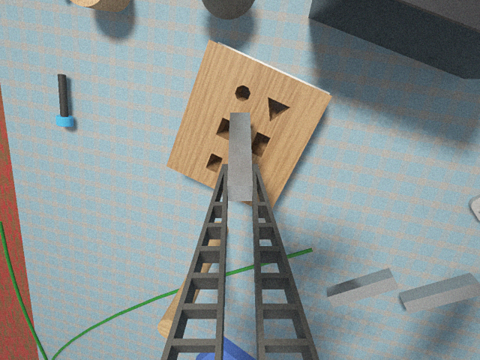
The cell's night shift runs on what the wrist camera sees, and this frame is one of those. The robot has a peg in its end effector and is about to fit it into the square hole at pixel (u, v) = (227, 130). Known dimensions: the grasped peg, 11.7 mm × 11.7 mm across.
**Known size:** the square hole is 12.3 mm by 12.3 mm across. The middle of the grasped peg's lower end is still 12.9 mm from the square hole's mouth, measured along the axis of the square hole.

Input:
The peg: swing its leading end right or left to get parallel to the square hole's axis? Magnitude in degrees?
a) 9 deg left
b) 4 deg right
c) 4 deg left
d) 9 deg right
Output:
d
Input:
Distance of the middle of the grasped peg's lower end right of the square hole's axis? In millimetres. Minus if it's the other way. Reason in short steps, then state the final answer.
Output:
Leading end at (239, 120), square hole at (227, 130)
Gap along the axis ≈ 12.9 mm
Pushed straight in, it lands at (243, 117)
Its miss has a component of 16.0 px right
Scale that way ≈ 1.53 px/mm
Offset = 16.0 / 1.53 = 10.5 mm
So: +10.5
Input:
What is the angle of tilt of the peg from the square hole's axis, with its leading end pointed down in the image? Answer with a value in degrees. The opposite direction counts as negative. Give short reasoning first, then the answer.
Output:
Leading end at (239, 120)
50 mm back along its center line: (239, 186)
If it were straight, that would be at (219, 136)
The difference has a component of 54.1 px down in the image
At about 2.11 px/mm, that's 54.1 / 2.11 = 25.6 mm
Its tail end leans asin(25.6 / 50) = 31° that way, so its leading end points up in the image
So: -31
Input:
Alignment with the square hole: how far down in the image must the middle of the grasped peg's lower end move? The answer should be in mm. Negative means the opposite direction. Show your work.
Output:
Leading end at (239, 120), square hole at (227, 130)
Gap along the axis ≈ 12.9 mm
Pushed straight in, it lands at (243, 117)
Its miss has a component of 12.8 px up in the image
Scale that way ≈ 1.57 px/mm
Offset = 12.8 / 1.57 = 8.2 mm
So: +8.2
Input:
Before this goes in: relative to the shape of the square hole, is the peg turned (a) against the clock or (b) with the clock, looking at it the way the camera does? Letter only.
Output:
a
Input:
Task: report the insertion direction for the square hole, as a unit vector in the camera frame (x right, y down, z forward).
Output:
[0.18, -0.33, 0.93]
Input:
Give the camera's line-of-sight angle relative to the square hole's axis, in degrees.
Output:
16
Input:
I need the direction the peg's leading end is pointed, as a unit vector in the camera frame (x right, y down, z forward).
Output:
[0.00, -0.77, 0.64]
